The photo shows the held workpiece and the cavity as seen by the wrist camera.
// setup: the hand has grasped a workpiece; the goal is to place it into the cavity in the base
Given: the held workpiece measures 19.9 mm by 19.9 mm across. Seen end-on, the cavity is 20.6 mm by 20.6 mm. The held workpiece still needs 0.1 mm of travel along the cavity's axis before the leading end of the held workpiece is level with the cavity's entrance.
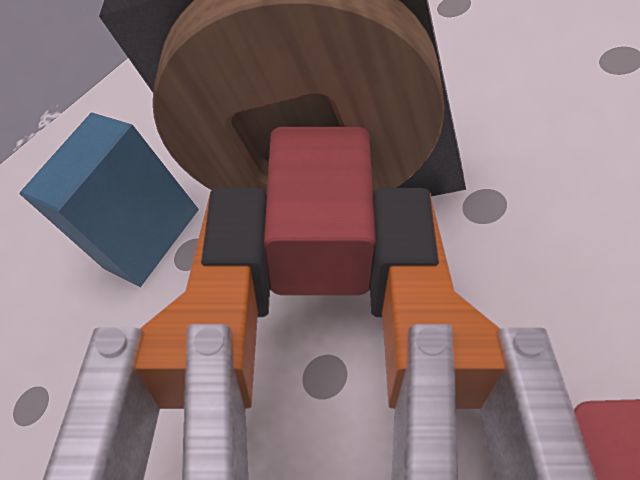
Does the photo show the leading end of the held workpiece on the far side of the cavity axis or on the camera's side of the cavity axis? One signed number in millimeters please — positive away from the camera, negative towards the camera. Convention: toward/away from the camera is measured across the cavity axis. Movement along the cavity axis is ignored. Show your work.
Leading end at (319, 159), cavity at (292, 143)
Gap along the axis ≈ 0.1 mm
Pushed straight in, it lands at (319, 158)
Its miss has a component of 15.1 px away from the camera
Scale that way ≈ 3.32 px/mm
Offset = 15.1 / 3.32 = 4.5 mm
=> 4.5

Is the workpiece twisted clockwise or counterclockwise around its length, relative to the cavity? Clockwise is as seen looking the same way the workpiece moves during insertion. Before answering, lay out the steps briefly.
Across its leading end, its midline runs from (275, 159) to (364, 159)
Matched to the cavity, that would run from (278, 168) to (363, 149)
So it's rolled about 18° clockwise
=> Clockwise
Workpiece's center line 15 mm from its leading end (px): (319, 215)
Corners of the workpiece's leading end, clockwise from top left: (272, 126), (367, 126), (362, 188), (277, 188)
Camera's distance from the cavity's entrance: 13.1 cm
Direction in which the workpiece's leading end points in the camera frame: [0.00, -0.82, 0.58]
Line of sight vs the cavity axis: 46°
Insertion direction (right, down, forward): [0.00, -0.82, 0.58]
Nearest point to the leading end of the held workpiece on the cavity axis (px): (292, 143)
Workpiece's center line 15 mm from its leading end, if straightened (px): (319, 215)
